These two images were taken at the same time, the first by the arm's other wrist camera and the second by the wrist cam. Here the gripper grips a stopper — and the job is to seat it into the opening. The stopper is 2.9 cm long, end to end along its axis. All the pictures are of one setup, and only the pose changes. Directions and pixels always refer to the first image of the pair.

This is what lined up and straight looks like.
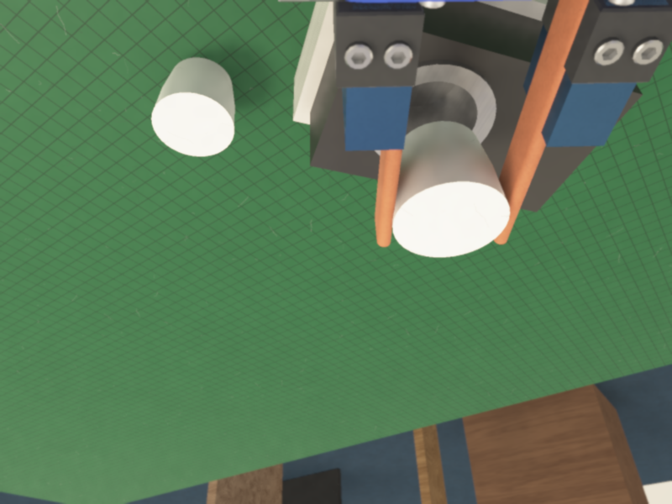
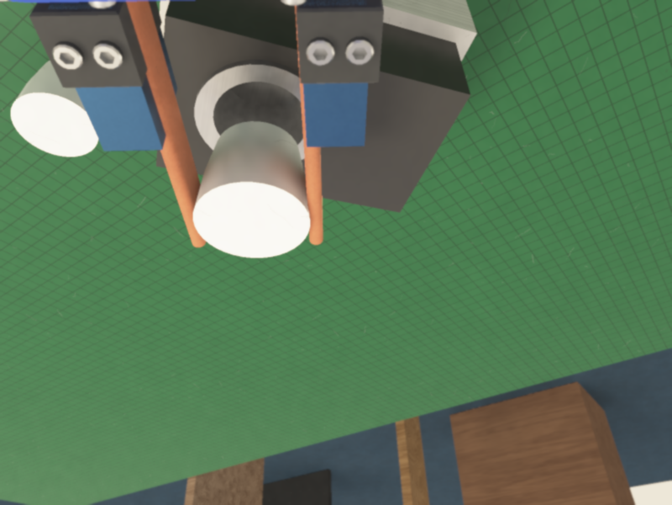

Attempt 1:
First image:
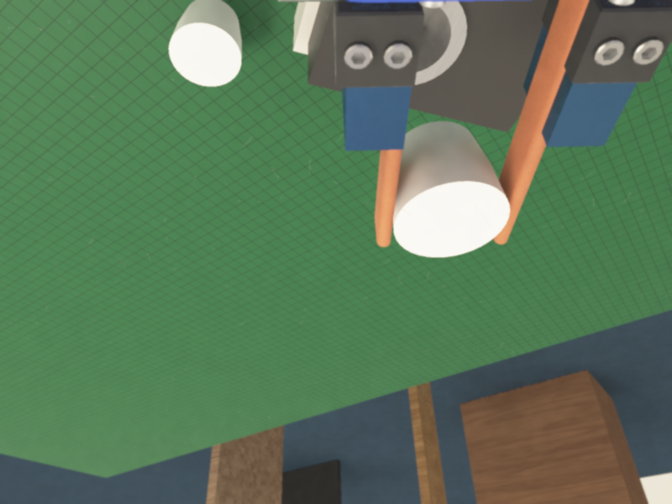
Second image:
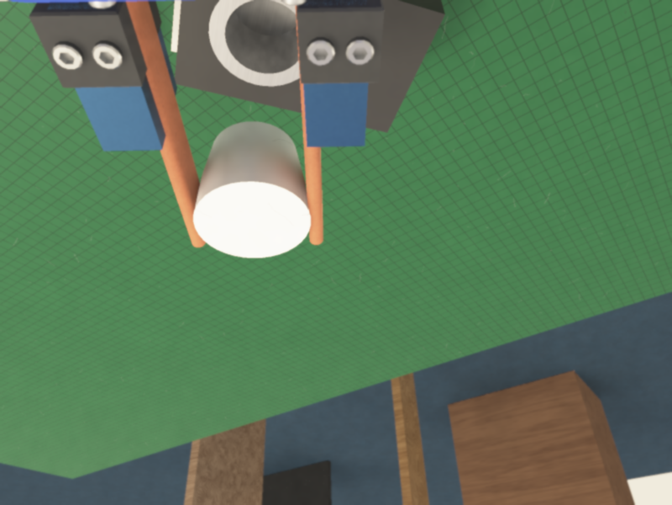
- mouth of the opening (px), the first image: (410, 38)
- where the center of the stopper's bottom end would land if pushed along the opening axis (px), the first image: (410, 38)
